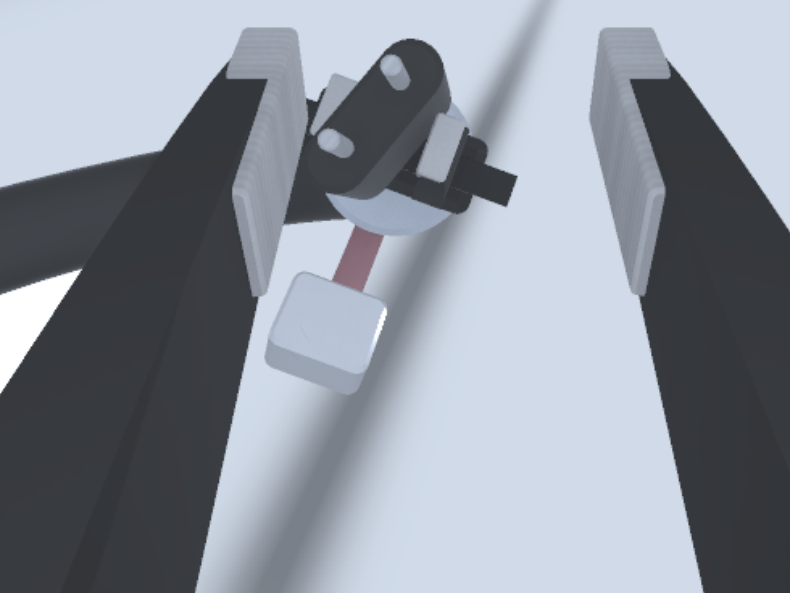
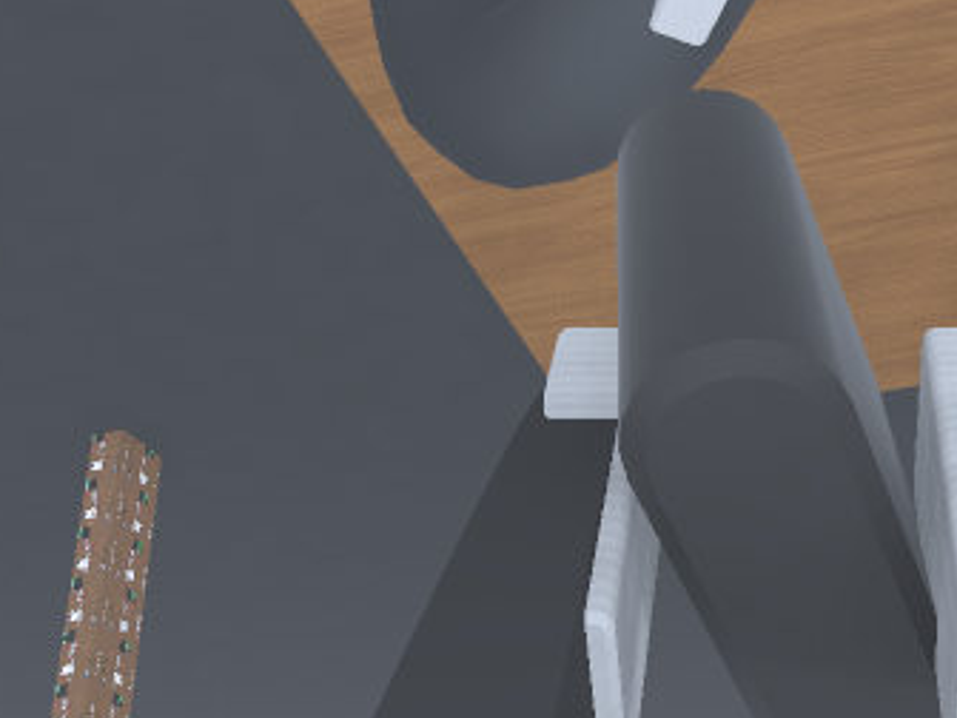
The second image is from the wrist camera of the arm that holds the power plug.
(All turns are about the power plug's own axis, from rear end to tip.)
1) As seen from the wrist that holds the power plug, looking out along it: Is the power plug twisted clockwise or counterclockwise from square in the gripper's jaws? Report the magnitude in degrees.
19° counterclockwise
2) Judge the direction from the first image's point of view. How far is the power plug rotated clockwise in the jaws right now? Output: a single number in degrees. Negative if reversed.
19
